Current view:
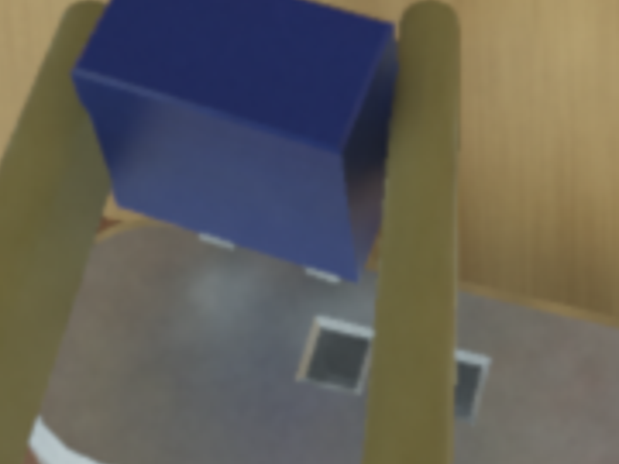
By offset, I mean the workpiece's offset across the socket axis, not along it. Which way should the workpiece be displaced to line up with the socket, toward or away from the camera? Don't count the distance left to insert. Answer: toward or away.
toward
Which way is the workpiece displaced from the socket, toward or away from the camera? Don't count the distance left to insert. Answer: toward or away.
away
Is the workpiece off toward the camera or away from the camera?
away from the camera
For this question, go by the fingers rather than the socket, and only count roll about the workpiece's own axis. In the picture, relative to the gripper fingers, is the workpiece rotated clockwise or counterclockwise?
It's rotated clockwise.
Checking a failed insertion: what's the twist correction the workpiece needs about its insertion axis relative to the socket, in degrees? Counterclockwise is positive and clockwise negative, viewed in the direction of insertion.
4°
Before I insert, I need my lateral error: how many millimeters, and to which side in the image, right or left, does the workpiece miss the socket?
7 mm, left
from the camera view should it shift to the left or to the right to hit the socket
to the right
